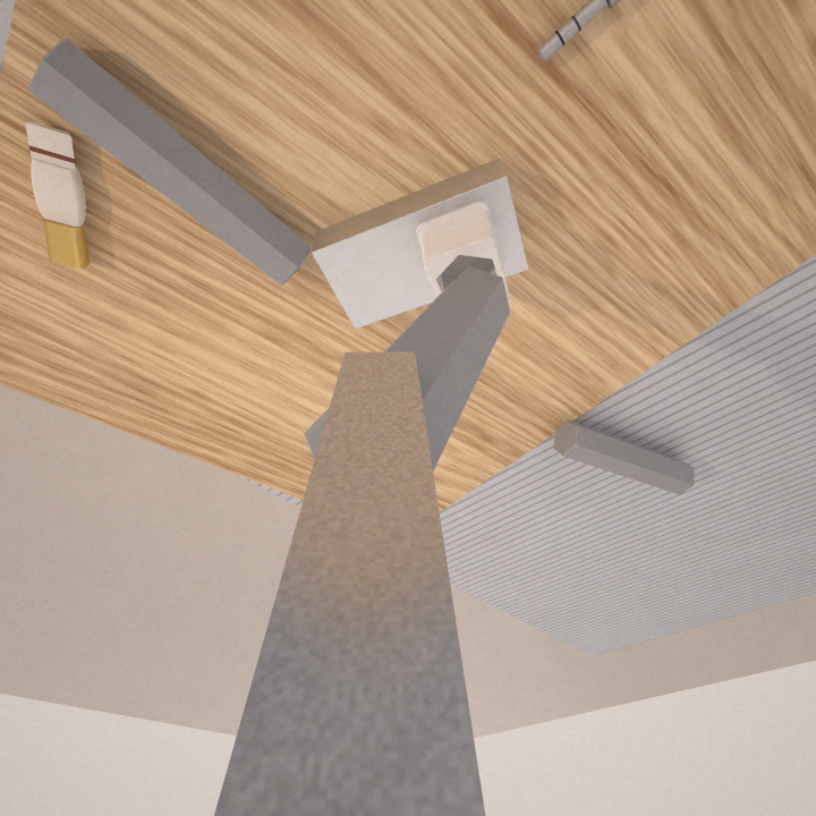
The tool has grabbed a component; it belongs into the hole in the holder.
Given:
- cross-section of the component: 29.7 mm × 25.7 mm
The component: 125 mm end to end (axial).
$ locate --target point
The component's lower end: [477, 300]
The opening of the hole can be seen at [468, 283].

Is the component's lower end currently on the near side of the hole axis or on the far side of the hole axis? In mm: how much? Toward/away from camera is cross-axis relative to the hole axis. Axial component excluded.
near side, 5.6 mm
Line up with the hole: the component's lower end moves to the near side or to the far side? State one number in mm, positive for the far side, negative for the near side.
5.6
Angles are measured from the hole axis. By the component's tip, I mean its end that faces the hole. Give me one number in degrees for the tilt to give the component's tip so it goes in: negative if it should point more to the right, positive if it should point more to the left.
+15°
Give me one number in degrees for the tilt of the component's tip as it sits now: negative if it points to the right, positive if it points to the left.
-15°
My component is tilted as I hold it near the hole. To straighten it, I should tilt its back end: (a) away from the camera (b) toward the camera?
a
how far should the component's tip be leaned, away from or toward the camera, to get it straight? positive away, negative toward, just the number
-21°
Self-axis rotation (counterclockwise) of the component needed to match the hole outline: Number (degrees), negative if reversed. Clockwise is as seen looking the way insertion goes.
2
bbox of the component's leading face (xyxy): [448, 270, 506, 329]
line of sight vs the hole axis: 32°
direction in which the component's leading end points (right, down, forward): [0.31, -0.46, 0.83]
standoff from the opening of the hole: 23.5 mm
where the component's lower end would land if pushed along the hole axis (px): [470, 271]
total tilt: 26°
